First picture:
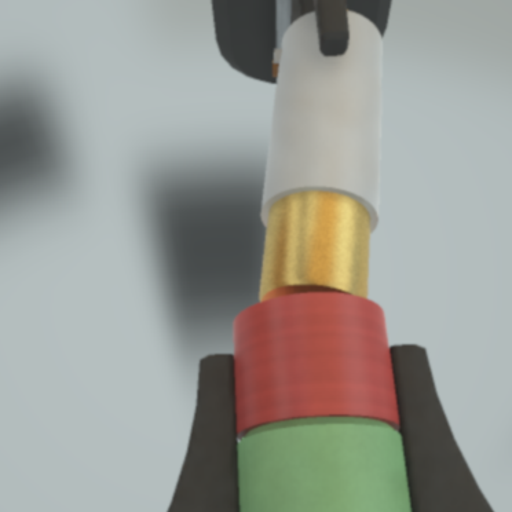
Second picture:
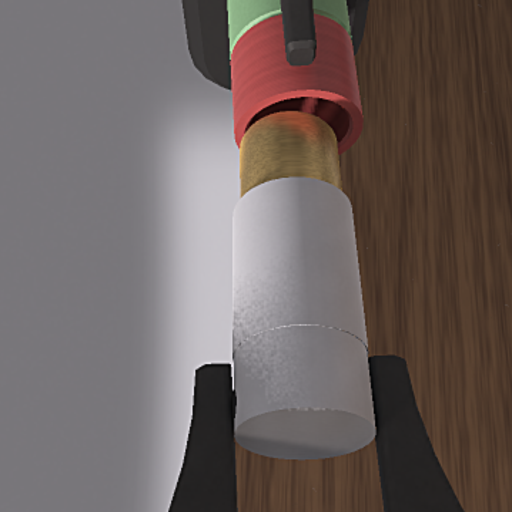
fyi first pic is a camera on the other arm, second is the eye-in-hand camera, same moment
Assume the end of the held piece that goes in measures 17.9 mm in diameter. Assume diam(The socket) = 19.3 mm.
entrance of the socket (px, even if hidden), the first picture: [307, 322]
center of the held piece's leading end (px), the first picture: [312, 306]
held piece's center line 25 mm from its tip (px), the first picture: [321, 181]
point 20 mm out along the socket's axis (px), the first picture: [298, 213]
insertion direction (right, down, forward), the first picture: [0.03, 0.91, -0.41]
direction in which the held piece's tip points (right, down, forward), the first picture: [-0.12, 0.89, -0.43]
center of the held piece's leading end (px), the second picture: [287, 144]
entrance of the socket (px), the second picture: [298, 132]
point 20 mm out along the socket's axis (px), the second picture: [307, 224]
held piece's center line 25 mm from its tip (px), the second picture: [294, 254]
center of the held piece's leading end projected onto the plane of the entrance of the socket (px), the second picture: [286, 129]
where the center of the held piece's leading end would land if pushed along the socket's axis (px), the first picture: [314, 326]
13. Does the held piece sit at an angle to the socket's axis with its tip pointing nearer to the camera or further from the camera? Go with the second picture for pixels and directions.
further
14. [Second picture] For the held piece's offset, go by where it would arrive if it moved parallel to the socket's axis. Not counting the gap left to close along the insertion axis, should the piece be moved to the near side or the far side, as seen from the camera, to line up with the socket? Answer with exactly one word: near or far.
far
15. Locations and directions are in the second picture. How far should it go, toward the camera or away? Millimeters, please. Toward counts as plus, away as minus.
-1 mm
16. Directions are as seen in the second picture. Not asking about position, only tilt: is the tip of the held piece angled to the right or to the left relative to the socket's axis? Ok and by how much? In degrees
right, 1.3°
